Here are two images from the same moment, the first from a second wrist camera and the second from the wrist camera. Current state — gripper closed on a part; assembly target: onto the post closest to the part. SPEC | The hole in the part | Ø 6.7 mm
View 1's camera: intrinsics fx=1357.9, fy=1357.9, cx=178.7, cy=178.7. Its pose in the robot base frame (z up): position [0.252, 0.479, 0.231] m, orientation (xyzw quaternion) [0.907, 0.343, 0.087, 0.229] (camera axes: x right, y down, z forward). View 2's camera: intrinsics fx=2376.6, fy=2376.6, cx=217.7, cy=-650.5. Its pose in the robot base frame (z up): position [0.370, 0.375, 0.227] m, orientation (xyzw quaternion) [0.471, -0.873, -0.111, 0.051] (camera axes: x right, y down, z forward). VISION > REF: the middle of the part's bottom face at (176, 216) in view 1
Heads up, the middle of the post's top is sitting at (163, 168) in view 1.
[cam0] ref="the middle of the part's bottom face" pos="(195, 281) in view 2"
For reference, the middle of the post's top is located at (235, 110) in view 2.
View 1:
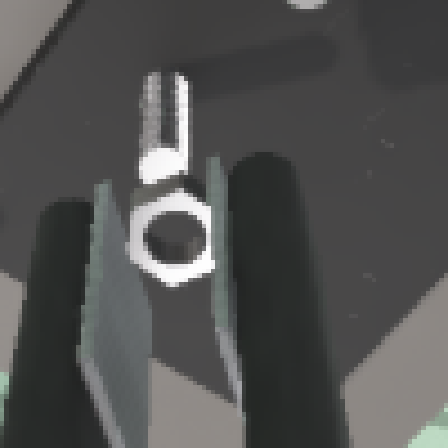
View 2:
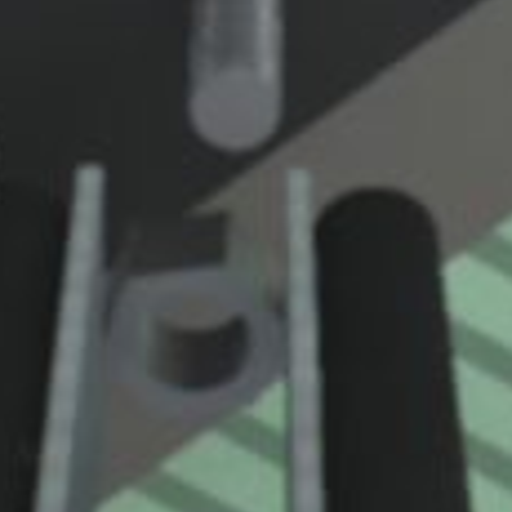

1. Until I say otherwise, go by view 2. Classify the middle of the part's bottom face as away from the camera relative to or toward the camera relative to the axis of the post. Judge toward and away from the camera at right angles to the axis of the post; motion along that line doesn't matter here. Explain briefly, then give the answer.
View 2: leading end at (195, 281), post at (235, 110)
View 1: leading end at (176, 216), post at (163, 168)
Let g be the gap along the axis, d the offset away from view 2's camera, and s the offset to the right in view 2
s ≈ -2.1 mm
In view 2 it looks 9.6 mm out along the axis: 0.53 g + 0.85 d + 0.01 s = 9.6
In view 1 it looks 5.0 mm out along the axis: 0.47 g - 0.85 d + 0.23 s = 5.0
Solving: g = 15.1 mm, d = 1.9 mm
Answer: away
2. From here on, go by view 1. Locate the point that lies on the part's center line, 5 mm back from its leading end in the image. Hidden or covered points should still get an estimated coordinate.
(176, 238)
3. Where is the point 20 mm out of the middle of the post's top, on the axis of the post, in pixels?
(161, 258)
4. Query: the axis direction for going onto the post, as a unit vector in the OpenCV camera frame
[0.00, -0.47, 0.88]
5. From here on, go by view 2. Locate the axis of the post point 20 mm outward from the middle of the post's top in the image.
(232, 307)
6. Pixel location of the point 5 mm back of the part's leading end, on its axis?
(193, 341)
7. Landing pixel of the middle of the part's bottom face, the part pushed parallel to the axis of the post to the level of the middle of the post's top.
(201, 135)
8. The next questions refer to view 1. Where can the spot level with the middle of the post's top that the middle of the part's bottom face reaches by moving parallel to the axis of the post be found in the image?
(177, 150)
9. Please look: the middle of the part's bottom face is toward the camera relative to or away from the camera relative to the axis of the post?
toward
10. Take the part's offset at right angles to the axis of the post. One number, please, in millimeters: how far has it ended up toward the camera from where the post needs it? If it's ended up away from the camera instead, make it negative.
+2.3 mm
